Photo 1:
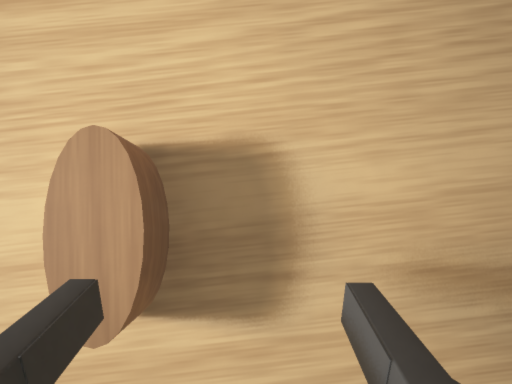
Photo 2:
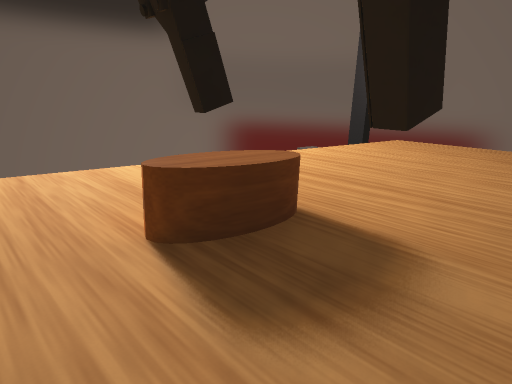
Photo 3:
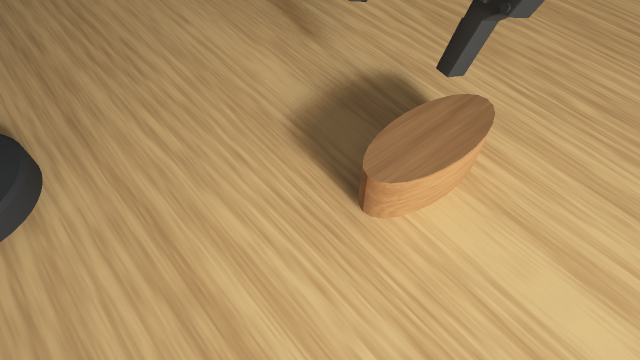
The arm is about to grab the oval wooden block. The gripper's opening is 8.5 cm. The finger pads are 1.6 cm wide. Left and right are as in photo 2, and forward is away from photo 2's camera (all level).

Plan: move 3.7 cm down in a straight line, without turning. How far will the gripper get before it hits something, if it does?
About 2.5 cm
